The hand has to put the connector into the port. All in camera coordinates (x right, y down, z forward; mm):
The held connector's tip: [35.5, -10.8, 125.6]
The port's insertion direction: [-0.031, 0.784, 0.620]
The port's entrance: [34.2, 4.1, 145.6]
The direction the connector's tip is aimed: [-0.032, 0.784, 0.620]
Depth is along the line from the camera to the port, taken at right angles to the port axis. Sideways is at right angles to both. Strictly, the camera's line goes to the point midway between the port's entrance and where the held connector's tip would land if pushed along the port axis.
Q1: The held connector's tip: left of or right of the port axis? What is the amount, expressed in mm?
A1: Right, 2.6 mm

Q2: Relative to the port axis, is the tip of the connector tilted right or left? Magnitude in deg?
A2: 0.0°

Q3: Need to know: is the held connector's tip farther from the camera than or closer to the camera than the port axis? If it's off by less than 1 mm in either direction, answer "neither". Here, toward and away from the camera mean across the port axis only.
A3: Closer

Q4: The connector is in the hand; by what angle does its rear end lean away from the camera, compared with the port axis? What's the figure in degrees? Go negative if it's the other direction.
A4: 0.0
